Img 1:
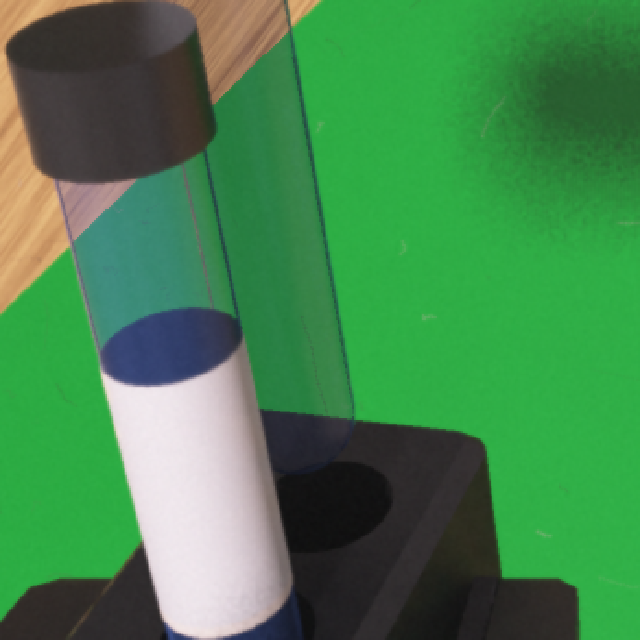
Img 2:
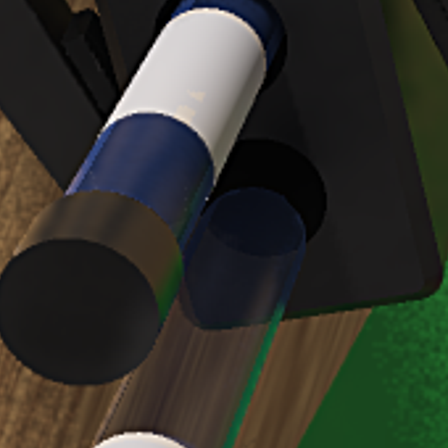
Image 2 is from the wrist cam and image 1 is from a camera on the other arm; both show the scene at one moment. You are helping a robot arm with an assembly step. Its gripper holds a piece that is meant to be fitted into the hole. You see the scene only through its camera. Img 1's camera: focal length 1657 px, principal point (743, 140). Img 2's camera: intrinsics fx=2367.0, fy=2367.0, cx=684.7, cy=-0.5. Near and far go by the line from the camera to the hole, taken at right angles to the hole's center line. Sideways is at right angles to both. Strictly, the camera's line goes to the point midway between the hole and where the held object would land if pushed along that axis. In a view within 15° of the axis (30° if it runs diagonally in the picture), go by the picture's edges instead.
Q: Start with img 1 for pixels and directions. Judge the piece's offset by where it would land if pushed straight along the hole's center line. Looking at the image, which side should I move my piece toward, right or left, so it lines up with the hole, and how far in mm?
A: Right, 0.6 mm
